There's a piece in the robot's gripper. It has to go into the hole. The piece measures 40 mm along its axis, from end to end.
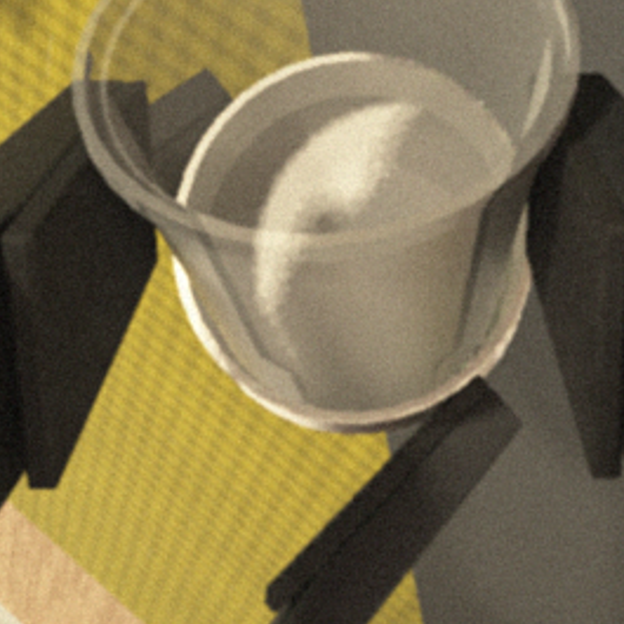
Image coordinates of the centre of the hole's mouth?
(354, 223)

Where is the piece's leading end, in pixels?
(357, 274)

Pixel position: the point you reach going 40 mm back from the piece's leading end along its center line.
(327, 31)

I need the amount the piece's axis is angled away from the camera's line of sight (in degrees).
33°

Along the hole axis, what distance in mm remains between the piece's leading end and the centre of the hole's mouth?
Hard to tell from nearly end-on: about 3 to 16 mm. A look from the side would settle it.

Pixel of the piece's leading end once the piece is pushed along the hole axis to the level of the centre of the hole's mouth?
(359, 281)

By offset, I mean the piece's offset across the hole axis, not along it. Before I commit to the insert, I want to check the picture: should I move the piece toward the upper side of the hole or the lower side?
Move it toward the upper side in the picture.

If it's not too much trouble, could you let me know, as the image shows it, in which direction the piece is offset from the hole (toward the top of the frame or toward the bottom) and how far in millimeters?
Toward the bottom of the frame, 7 mm

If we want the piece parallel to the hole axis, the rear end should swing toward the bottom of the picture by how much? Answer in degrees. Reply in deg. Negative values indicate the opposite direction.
+25

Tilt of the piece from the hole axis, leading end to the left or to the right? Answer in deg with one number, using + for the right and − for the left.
+2

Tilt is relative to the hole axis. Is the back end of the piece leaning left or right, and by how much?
Left, 2°
